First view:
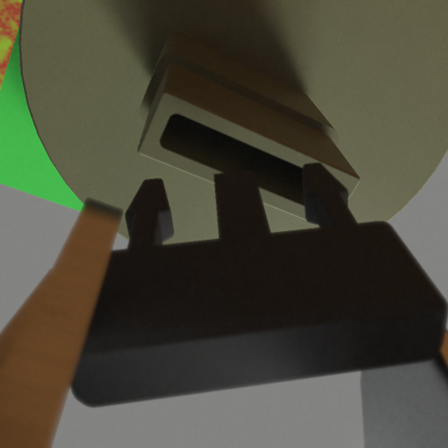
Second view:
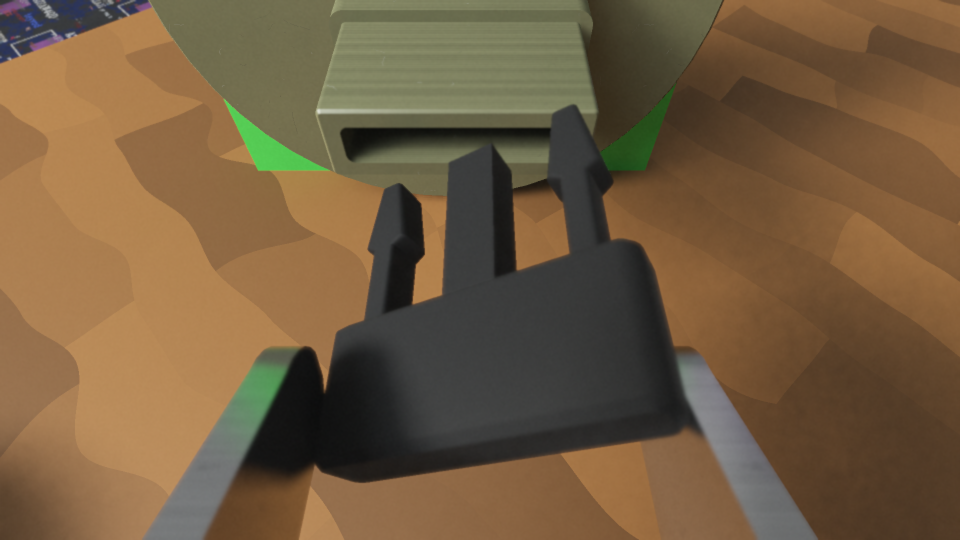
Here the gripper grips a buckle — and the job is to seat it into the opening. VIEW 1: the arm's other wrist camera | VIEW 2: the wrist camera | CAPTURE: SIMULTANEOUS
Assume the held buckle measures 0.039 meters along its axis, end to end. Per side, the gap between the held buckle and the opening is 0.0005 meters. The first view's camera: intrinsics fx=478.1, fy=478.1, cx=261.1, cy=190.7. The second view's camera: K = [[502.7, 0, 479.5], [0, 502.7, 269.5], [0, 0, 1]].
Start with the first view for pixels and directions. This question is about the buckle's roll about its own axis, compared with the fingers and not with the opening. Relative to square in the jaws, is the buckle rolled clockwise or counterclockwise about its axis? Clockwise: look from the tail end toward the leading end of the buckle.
counterclockwise

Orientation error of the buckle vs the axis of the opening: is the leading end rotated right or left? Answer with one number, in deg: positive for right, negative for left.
0

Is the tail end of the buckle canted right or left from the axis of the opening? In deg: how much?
0 deg

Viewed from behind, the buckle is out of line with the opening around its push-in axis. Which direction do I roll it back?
Clockwise

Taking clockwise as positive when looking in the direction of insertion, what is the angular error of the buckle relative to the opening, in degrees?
-30°
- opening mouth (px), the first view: (254, 166)
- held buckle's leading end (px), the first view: (234, 186)
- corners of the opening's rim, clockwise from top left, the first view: (172, 110), (342, 185), (325, 214), (156, 145)
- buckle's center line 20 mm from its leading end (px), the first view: (246, 251)
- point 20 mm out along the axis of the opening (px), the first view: (269, 221)
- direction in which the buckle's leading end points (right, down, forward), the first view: [-0.12, -0.43, 0.89]
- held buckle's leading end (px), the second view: (480, 164)
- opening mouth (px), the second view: (458, 145)
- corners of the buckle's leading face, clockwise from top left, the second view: (381, 190), (575, 102), (591, 134), (405, 212)
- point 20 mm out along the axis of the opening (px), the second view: (454, 253)
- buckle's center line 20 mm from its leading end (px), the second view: (480, 286)
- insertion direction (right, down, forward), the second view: [0.00, -0.82, 0.58]
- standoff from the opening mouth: 6 mm
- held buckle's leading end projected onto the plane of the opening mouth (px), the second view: (480, 132)
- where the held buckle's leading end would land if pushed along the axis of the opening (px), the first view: (232, 170)

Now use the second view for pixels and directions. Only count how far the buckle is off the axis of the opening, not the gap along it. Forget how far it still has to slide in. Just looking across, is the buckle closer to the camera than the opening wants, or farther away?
closer

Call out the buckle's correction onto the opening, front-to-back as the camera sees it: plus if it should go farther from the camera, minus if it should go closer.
+2 mm
